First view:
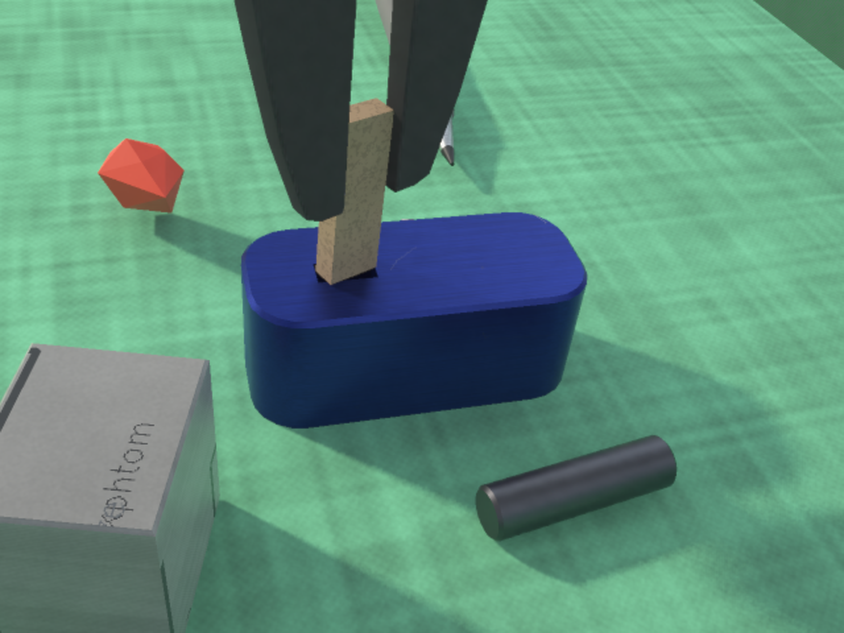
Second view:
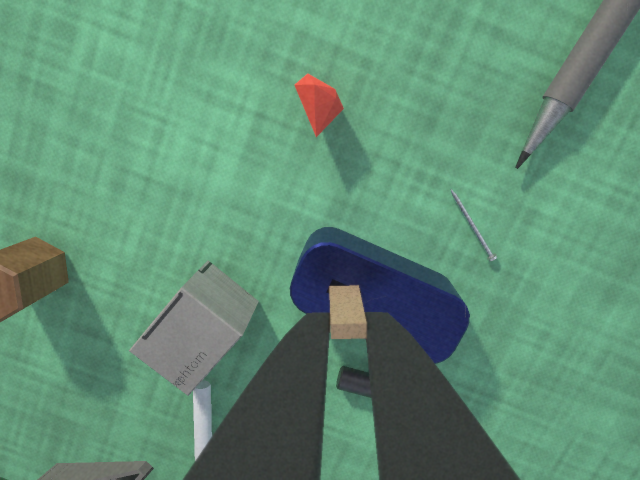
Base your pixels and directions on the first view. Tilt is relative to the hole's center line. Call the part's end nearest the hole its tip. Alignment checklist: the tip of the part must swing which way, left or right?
right
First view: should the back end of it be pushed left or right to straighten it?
left
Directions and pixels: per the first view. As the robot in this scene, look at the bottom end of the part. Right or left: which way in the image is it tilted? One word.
left
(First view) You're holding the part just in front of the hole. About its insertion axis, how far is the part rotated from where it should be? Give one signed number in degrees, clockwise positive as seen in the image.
-25.3°
